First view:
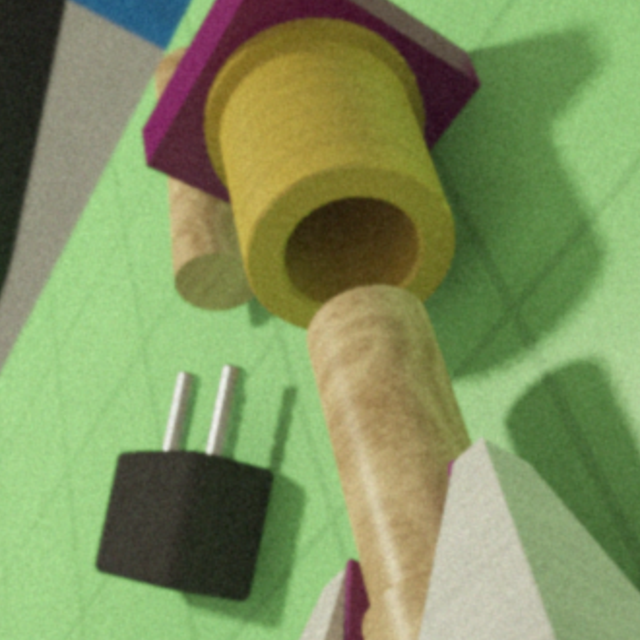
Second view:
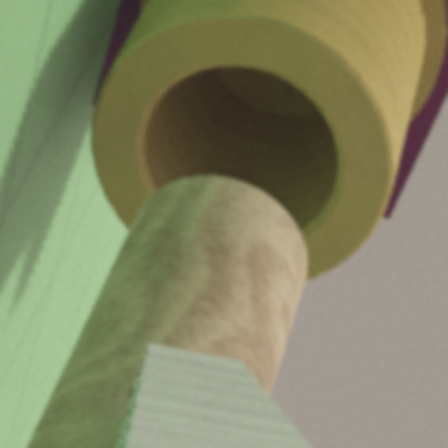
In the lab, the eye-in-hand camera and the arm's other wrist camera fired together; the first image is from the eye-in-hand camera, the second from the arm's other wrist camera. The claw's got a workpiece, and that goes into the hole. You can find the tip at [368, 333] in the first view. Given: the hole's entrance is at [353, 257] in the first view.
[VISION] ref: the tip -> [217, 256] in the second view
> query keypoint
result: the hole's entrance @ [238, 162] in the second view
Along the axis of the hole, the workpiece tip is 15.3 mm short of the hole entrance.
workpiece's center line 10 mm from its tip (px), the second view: [191, 322]
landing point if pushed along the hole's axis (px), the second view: [250, 167]
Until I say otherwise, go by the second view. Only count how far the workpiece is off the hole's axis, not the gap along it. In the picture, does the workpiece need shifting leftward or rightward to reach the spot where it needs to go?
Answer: It needs shifting leftward.
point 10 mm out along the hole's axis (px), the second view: [216, 217]
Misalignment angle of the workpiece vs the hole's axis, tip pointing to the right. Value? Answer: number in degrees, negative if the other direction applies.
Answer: 0
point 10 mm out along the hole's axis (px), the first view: [367, 308]
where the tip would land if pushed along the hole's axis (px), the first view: [346, 253]
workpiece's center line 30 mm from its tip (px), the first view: [424, 522]
